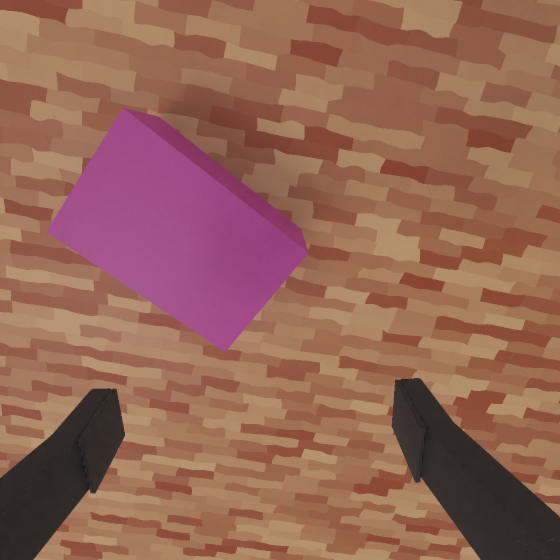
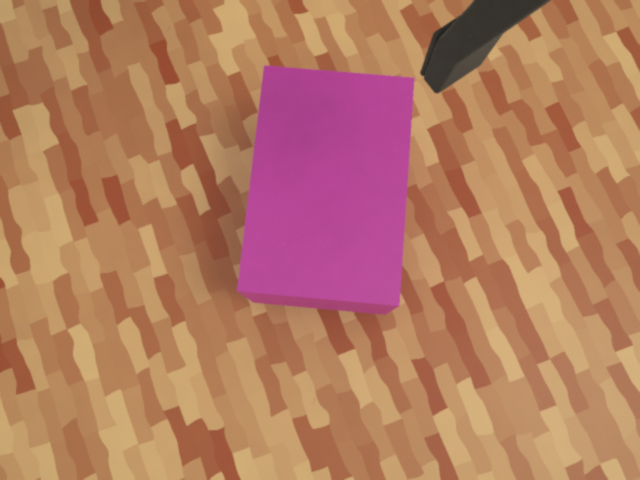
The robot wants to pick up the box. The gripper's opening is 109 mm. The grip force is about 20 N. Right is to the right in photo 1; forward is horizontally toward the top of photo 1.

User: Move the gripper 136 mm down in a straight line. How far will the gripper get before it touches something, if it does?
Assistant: About 92 mm
